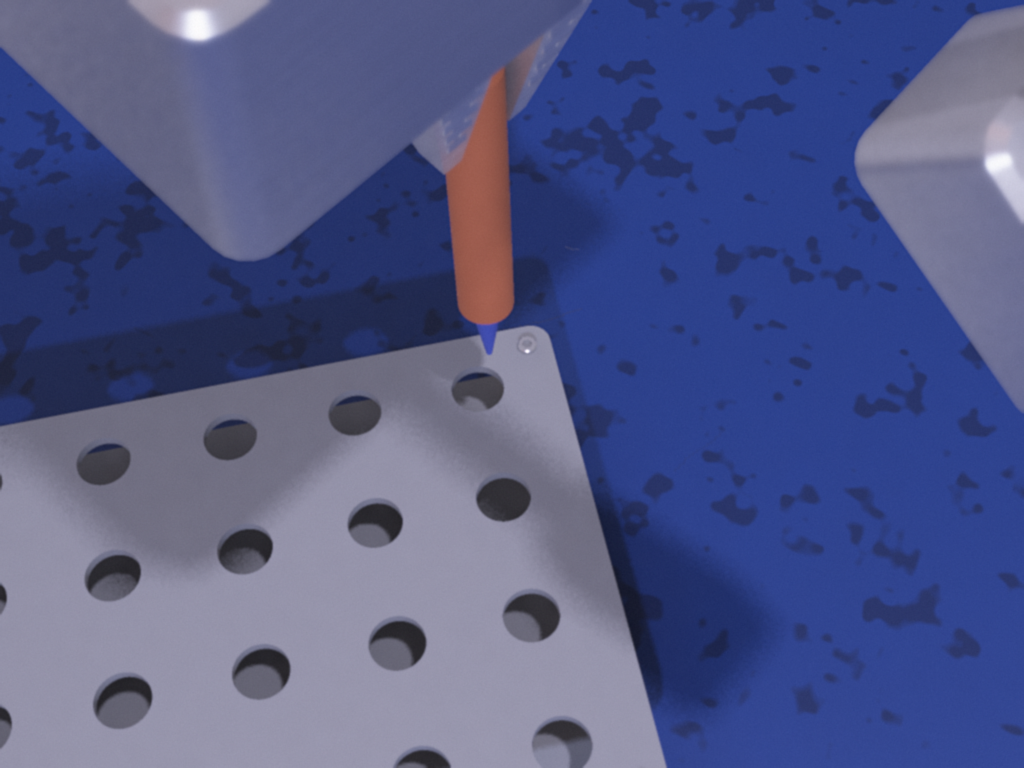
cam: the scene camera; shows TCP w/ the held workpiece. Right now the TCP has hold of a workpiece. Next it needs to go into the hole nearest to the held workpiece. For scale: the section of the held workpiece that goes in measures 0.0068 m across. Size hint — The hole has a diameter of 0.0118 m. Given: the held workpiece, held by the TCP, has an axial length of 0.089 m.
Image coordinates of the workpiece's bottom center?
(489, 352)
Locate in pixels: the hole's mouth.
(477, 388)
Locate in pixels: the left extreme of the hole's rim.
(451, 390)
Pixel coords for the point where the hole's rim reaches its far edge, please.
(476, 366)
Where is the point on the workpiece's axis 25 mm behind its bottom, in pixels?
(484, 285)
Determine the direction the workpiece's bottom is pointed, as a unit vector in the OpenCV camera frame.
[0.02, 0.52, 0.85]
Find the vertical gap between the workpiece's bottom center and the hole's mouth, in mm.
12.2
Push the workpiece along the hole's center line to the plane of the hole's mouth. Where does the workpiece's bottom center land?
(491, 381)
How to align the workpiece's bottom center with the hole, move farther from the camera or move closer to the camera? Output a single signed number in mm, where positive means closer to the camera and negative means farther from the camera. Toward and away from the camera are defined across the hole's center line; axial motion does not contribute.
+1.6
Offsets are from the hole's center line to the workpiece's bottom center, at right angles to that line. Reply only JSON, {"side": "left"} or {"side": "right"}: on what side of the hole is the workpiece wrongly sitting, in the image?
{"side": "right"}
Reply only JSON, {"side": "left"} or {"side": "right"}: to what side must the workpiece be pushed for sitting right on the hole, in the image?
{"side": "left"}
